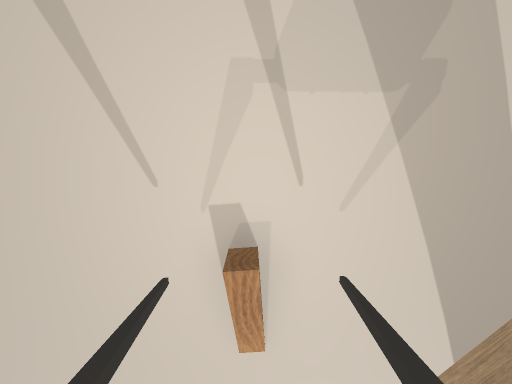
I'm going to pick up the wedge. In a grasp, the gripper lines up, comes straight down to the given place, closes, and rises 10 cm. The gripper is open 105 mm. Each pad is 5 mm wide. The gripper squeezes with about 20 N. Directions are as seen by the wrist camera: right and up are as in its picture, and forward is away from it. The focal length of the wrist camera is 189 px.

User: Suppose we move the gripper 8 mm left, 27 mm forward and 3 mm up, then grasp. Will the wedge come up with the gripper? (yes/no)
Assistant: yes

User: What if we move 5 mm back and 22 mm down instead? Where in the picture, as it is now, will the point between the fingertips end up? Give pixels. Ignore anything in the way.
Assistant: (254, 320)

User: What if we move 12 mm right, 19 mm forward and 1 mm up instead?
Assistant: (270, 265)
